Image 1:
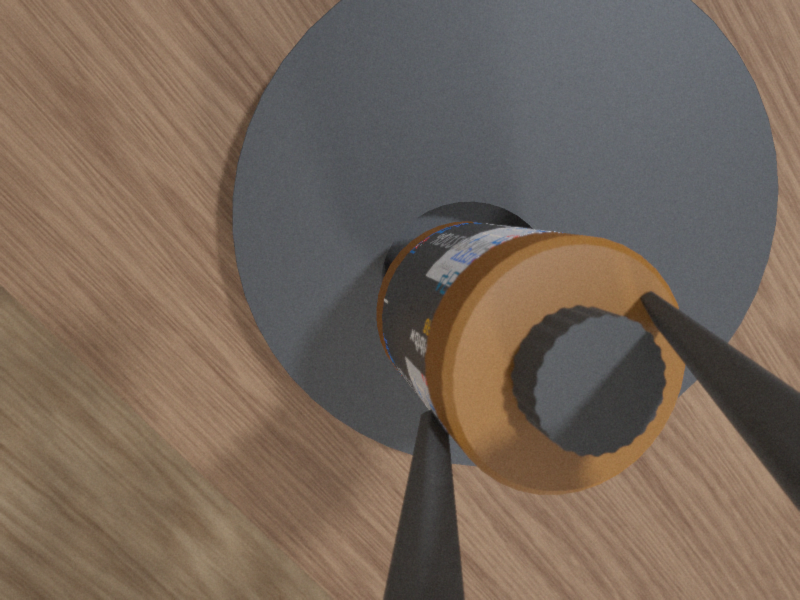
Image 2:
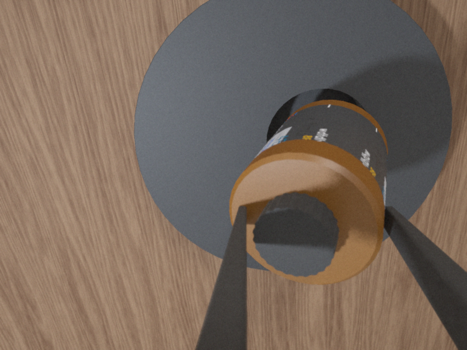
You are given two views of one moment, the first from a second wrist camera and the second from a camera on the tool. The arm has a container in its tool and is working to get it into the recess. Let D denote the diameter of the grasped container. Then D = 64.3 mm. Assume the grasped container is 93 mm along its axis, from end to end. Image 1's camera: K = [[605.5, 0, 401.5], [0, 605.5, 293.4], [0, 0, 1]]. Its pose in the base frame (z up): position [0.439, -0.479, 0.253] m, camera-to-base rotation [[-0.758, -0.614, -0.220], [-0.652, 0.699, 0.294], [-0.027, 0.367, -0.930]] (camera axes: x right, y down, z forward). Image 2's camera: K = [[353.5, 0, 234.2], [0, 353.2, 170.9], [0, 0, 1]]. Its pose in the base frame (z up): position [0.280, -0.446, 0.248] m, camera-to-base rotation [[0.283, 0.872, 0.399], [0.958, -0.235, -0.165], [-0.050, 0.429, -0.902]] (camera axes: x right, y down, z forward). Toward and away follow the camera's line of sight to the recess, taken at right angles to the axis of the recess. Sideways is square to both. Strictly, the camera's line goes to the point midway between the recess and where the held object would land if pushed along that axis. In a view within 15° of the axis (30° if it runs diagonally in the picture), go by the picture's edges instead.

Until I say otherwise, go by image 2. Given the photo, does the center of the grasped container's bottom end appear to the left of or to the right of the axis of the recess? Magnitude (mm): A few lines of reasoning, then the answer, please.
Leading end at [329, 151], recess at [318, 140]
Gap along the axis ≈ 18.7 mm
Pushed straight in, it lands at [324, 140]
Its miss has a component of 5.1 px to the right
Scale that way ≈ 1.59 px/mm
Offset = 5.1 / 1.59 = 3.2 mm
So: right, 3.2 mm

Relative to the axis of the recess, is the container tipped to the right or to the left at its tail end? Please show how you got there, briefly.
Leading end at [329, 151]
50 mm back along its center line: [313, 190]
If it were straight, that would be at [350, 191]
The difference has a component of 32.5 px to the left
At about 2.14 px/mm, that's 32.5 / 2.14 = 15.2 mm
Its tail end leans asin(15.2 / 50) = 18° that way, so its leading end points to the right
So: left
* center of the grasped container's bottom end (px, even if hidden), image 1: [461, 309]
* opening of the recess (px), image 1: [466, 286]
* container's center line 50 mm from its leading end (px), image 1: [518, 341]
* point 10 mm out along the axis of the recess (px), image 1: [468, 295]
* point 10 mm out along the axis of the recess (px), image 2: [321, 146]
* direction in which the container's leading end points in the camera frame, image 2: [0.38, -0.43, 0.82]
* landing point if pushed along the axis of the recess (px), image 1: [458, 291]
